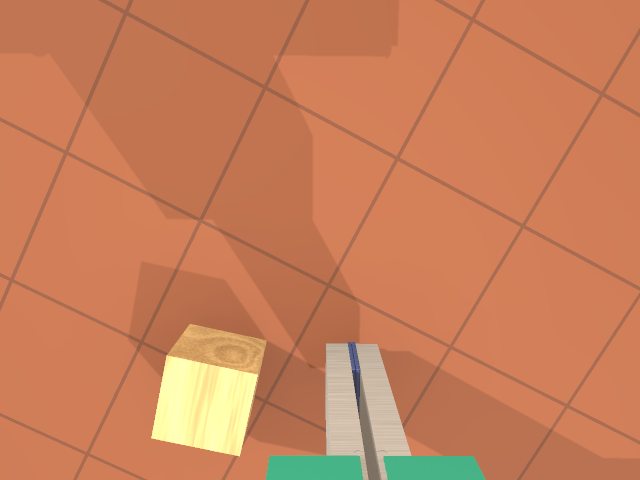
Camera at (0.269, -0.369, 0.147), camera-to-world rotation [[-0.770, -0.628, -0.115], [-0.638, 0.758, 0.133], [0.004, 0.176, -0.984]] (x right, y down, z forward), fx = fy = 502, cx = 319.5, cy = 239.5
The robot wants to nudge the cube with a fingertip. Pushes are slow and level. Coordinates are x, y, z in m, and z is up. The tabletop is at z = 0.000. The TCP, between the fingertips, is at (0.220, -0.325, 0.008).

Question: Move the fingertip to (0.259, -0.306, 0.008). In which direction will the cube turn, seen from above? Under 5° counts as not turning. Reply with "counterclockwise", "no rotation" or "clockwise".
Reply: counterclockwise

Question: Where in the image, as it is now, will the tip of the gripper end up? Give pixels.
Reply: (208, 340)

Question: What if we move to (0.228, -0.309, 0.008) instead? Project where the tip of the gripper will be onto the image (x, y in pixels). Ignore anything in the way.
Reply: (296, 397)
